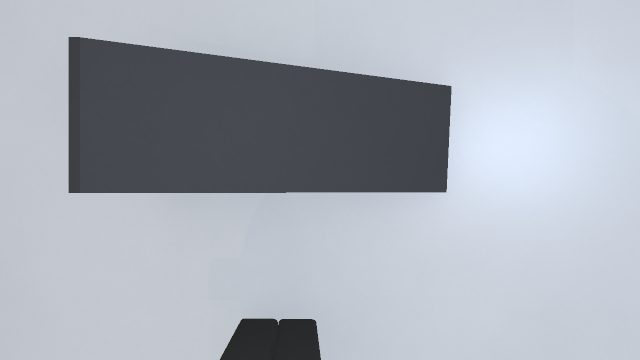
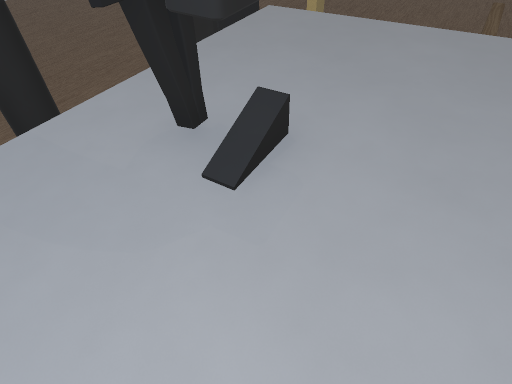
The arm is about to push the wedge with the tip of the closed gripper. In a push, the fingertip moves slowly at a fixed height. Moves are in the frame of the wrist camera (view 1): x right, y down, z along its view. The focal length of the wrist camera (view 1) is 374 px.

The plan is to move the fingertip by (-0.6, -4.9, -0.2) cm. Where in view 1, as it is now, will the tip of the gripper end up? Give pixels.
(252, 150)

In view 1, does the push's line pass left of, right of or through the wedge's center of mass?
Through it

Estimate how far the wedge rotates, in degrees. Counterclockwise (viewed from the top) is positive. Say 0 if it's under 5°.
0
